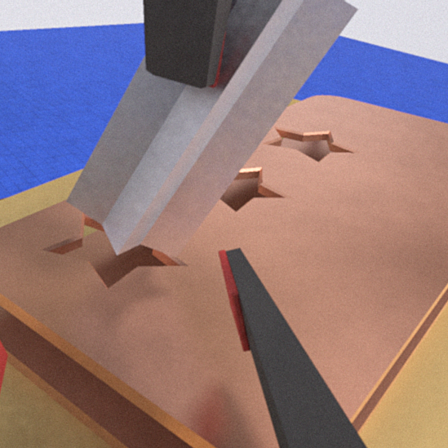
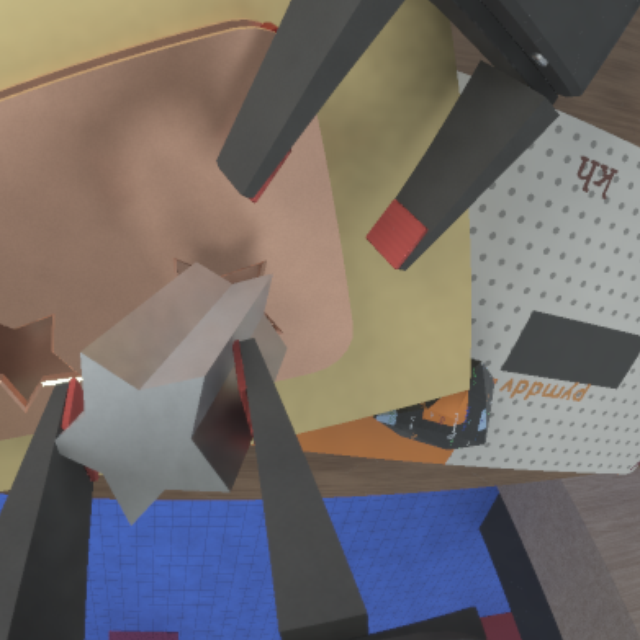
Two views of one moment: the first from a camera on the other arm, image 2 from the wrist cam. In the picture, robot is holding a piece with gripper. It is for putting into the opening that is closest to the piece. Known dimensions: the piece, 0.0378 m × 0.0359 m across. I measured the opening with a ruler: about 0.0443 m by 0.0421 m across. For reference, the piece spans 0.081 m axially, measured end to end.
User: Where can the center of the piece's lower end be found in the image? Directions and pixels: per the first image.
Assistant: [124, 219]

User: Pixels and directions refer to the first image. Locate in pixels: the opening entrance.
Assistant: [116, 245]

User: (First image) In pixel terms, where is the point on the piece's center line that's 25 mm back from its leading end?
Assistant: [164, 154]

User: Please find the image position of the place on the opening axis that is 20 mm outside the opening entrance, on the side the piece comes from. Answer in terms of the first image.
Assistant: [120, 191]

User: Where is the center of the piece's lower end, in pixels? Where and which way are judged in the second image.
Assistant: [228, 318]

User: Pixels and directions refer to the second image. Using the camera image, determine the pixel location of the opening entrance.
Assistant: [215, 313]

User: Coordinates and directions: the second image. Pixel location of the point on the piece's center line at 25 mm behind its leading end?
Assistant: [208, 345]

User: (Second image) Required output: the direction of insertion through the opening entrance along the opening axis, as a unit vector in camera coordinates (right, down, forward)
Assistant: [0.00, -0.55, 0.84]

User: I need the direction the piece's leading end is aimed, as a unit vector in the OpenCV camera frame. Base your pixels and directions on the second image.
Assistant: [0.31, -0.27, 0.91]

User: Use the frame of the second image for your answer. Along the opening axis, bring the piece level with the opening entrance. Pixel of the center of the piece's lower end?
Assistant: [225, 293]

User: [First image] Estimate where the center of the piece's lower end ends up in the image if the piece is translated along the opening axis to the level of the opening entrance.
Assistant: [121, 258]

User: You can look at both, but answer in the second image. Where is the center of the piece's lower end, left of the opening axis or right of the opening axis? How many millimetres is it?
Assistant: 4 mm right

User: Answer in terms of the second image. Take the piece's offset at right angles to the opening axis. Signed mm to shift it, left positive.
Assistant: 4 mm

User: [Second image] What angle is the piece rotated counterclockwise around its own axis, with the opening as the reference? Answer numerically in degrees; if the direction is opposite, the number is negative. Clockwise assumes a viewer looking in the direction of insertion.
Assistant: 0.0

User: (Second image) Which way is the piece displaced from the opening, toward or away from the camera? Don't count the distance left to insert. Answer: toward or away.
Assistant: toward

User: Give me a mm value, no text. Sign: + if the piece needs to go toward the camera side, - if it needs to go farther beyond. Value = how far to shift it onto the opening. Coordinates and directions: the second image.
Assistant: -7

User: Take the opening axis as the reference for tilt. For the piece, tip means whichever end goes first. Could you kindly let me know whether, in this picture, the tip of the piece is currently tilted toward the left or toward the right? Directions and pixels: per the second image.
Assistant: The tip is tilted toward the right.

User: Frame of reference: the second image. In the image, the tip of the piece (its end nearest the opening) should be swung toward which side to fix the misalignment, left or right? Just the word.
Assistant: left

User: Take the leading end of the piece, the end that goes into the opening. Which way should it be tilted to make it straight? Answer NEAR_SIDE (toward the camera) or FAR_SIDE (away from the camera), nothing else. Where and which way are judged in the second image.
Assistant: NEAR_SIDE

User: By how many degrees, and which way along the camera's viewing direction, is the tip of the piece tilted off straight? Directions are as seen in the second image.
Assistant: 19.2° away from the camera
